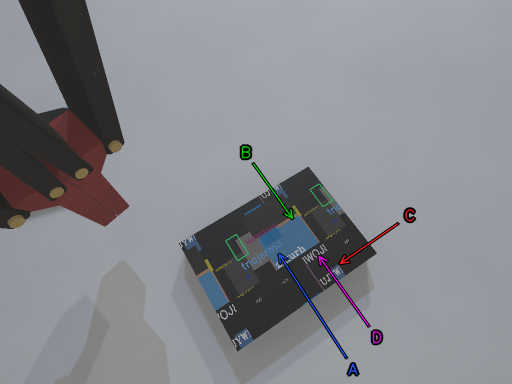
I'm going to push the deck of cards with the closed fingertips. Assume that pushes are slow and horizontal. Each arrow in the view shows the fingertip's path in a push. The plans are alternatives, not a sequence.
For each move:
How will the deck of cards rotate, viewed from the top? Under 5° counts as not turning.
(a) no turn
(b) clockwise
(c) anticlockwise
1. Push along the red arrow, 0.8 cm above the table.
b
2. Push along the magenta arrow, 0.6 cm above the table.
c
